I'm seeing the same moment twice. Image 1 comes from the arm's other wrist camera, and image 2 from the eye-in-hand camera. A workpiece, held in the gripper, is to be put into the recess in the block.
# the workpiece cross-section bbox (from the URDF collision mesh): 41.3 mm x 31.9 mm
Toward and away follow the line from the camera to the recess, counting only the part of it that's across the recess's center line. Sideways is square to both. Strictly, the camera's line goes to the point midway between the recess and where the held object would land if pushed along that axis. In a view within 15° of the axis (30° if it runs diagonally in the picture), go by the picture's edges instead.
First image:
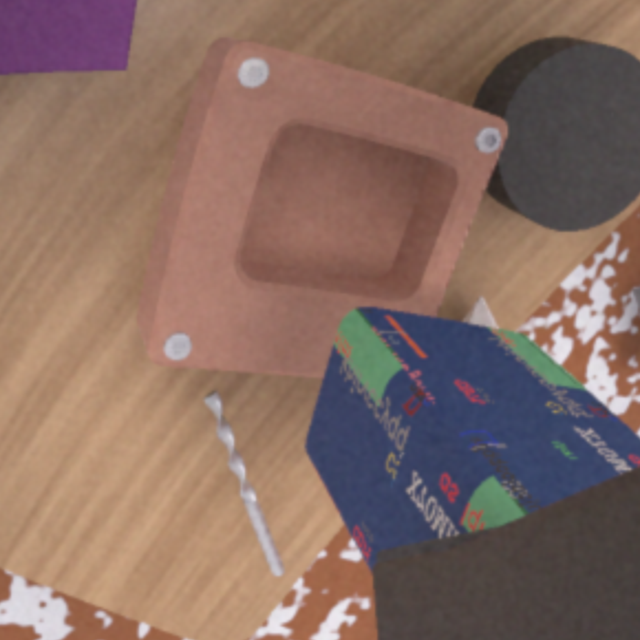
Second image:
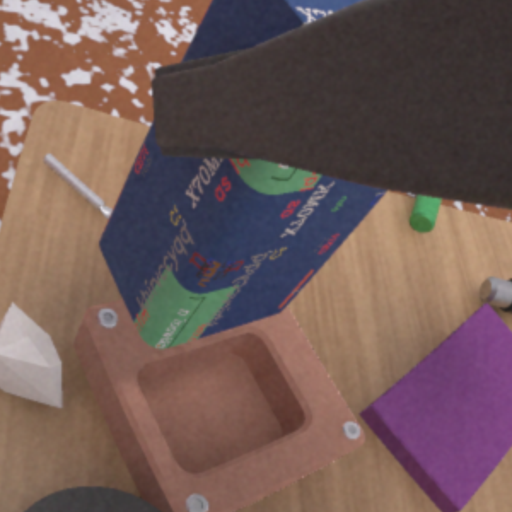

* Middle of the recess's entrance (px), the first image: [354, 219]
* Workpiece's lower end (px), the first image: [421, 395]
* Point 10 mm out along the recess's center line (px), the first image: [372, 232]
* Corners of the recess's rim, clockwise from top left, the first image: [284, 119], [468, 168], [416, 307], [235, 280]
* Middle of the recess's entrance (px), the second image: [225, 397]
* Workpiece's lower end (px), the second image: [194, 275]
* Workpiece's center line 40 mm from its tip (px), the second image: [266, 166]
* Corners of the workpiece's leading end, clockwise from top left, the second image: [93, 234], [232, 211], [291, 309], [148, 353]
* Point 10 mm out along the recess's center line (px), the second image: [239, 384]
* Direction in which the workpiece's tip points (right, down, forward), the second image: [-0.47, 0.71, 0.52]
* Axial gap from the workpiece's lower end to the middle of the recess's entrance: 31.8 mm
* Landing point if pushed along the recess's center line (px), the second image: [158, 331]
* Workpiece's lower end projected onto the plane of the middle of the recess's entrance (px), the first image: [359, 331]

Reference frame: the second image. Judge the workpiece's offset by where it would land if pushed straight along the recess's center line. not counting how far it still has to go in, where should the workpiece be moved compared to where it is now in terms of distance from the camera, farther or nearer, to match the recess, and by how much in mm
nearer, 3.2 mm

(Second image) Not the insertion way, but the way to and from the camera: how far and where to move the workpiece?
3.2 mm closer to the camera

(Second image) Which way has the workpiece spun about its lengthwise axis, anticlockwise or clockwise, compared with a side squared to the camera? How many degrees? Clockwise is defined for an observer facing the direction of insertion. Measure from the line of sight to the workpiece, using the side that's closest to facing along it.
Clockwise, 35 deg

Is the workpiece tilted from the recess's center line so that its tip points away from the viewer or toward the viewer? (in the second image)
Toward

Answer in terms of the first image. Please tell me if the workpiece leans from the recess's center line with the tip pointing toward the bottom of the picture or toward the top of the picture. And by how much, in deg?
0 deg

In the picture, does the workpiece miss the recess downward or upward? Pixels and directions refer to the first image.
It misses downward in the picture.

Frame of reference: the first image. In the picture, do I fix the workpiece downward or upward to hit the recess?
Fix it upward in the picture.

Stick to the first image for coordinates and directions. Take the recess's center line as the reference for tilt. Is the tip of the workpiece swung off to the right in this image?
Yes.

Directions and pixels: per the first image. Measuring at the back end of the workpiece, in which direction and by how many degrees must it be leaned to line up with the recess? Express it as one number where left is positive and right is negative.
-3°
